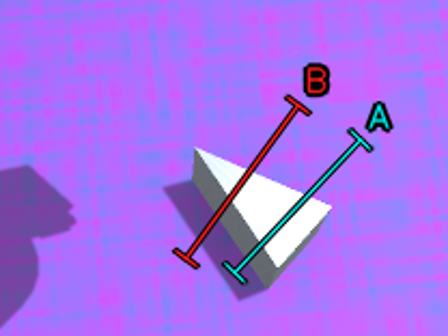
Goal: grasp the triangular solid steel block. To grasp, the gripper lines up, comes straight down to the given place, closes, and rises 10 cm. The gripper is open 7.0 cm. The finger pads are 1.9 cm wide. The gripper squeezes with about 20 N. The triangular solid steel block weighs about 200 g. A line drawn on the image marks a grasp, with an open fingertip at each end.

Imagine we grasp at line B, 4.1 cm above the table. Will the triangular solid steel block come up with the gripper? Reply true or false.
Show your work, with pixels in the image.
Open fingertips: (186, 258) and (298, 105)
Way in: clear.
Between the pads: nothing. They close 0.9 cm short of it.
Answer: false
